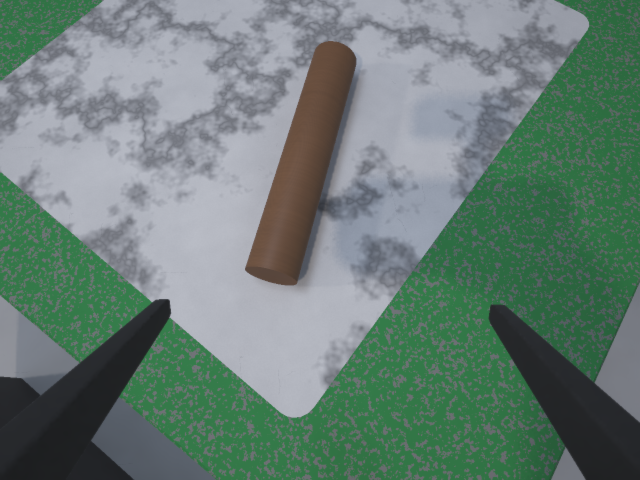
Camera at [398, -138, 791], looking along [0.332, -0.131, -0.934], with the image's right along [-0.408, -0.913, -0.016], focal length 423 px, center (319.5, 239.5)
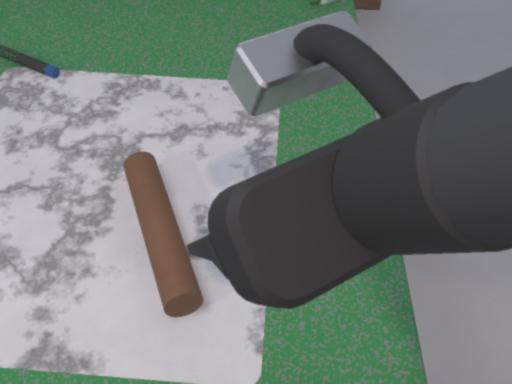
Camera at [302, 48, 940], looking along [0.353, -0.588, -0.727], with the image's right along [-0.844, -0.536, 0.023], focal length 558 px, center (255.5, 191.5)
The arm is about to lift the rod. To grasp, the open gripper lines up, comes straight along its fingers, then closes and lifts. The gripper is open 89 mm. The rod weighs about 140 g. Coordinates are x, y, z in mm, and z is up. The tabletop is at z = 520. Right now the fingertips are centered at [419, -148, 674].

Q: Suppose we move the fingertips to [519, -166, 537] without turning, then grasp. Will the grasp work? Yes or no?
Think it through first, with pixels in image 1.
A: Open fingertips: [224, 204] and [357, 205]
Their height above the table: 17 mm
Way in: clear.
The fingers overlap it by 24 mm from their tips.
Width at the pads: 35 mm
Once gripped, the pads press on it about 15° from head-on.
Weight: about 140 g
Center of mass: [306, 156]
The pads can hold that.
Answer: Yes

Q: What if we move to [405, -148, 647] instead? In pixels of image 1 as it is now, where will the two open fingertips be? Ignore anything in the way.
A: [212, 364] and [483, 369]

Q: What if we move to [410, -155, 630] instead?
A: [237, 344] and [476, 349]

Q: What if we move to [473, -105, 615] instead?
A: [88, 263] and [289, 266]
